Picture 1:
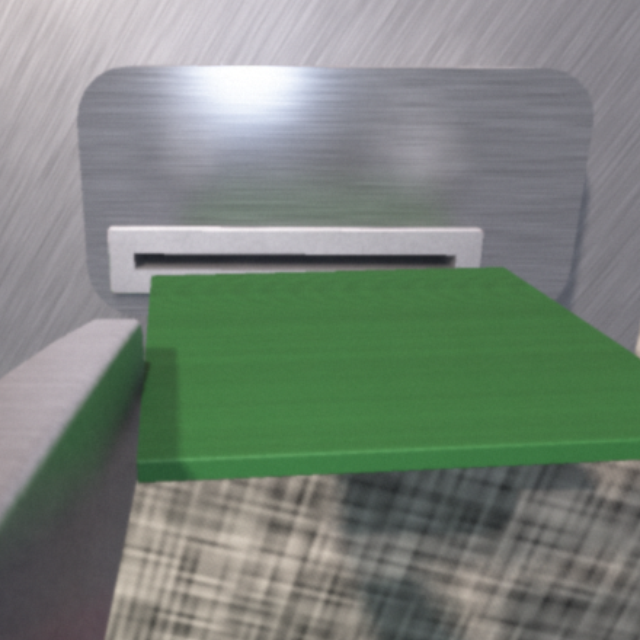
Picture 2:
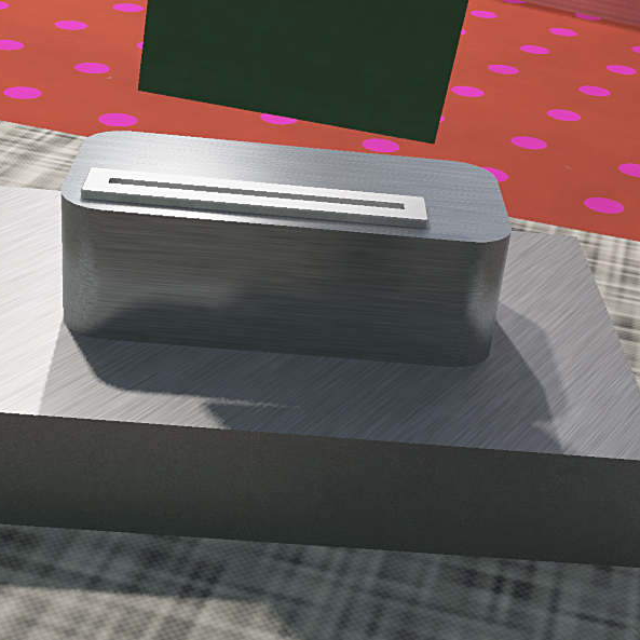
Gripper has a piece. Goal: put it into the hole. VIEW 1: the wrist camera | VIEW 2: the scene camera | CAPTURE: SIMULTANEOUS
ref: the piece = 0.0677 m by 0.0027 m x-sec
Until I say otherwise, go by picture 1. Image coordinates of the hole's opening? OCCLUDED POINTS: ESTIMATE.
[294, 262]
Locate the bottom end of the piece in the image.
[330, 277]
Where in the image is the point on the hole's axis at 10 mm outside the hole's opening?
[297, 274]
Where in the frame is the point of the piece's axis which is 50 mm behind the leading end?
[401, 381]
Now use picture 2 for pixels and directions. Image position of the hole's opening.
[257, 193]
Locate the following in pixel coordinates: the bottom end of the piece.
[288, 116]
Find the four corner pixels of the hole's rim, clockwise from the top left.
[110, 177], [403, 203], [404, 209], [107, 183]
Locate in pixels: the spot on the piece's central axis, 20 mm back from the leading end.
[303, 29]
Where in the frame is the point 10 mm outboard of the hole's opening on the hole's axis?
[260, 152]
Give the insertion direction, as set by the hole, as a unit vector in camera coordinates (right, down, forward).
[-0.10, 0.86, 0.51]
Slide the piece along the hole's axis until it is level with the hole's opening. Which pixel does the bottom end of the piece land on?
[282, 192]
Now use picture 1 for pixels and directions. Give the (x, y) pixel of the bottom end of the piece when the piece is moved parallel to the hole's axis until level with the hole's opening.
[321, 254]
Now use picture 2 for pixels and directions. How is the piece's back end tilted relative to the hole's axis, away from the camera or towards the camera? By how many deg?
towards, 0.9°
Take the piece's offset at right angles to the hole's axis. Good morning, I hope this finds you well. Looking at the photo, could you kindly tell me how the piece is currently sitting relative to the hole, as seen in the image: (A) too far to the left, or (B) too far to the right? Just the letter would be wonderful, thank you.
B
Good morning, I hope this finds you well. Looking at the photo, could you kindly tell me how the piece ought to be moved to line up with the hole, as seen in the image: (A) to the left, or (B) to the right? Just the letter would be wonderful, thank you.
A
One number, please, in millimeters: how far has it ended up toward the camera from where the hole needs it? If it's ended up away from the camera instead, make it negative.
-2 mm
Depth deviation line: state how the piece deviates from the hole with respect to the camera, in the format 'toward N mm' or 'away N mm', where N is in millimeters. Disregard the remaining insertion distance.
away 2 mm
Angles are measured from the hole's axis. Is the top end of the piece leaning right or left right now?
Right
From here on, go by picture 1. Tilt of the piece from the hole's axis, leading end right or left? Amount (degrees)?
left, 5.2°
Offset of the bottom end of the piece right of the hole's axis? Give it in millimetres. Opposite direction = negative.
6
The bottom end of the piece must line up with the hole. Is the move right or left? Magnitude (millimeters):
left, 6 mm
